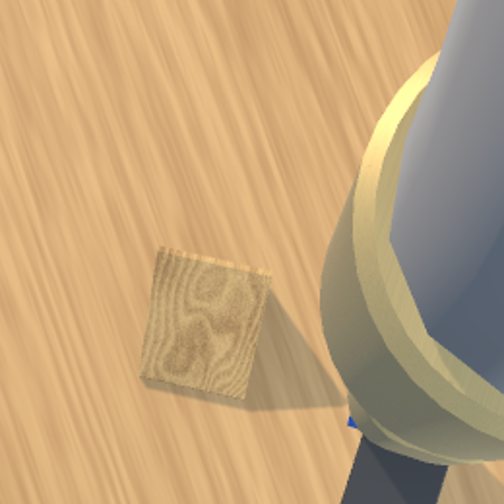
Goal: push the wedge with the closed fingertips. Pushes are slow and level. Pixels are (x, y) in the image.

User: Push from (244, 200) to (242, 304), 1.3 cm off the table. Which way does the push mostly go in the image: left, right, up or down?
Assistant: down

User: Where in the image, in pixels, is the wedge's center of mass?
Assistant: (207, 311)

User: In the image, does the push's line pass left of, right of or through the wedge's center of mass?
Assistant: Right of it

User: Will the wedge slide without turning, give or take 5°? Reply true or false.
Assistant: false
